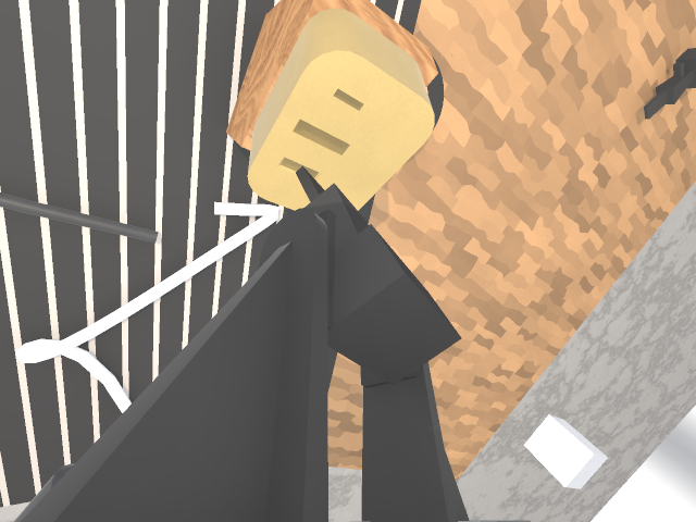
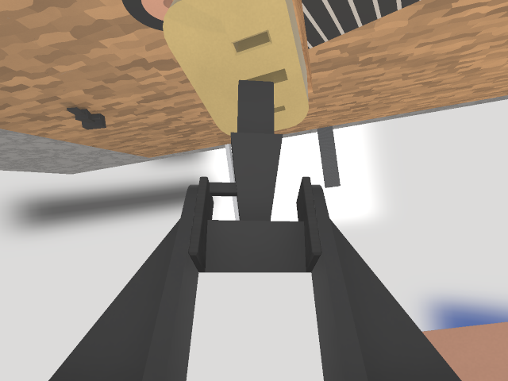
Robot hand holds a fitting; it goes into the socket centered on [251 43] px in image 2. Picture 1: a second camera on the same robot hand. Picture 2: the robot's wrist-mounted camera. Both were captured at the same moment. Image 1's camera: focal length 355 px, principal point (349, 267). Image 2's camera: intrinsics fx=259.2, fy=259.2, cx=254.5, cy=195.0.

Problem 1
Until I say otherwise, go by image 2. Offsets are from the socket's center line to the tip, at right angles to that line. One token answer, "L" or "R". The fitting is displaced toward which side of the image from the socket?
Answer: R
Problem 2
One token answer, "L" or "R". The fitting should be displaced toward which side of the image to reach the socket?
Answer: L
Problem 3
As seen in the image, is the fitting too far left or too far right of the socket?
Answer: Too far right
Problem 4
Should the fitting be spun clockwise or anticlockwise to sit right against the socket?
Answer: anticlockwise
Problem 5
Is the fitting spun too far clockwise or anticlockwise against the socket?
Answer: clockwise
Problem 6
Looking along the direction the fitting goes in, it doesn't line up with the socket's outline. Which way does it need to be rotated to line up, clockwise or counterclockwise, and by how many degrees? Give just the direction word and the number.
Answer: counterclockwise 25
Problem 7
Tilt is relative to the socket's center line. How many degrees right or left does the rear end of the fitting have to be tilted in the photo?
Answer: 7° left.
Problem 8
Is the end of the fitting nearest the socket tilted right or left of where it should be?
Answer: left
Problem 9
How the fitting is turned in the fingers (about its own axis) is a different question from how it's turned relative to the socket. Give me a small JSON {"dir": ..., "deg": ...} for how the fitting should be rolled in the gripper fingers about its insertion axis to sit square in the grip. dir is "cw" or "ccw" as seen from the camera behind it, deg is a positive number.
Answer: {"dir": "ccw", "deg": 4}
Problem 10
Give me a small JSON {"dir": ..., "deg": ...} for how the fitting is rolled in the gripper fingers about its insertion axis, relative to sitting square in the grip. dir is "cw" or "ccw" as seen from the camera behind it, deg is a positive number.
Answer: {"dir": "cw", "deg": 4}
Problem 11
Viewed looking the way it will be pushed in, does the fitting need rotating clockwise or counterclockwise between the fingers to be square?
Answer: counterclockwise
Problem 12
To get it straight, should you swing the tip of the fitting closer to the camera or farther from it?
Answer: farther
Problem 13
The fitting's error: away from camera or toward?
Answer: Away from the camera.
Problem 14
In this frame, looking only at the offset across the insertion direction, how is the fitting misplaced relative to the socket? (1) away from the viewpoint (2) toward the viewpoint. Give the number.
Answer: 1
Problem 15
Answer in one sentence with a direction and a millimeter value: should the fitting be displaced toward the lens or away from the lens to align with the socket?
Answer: It should be displaced 7 mm toward the lens.
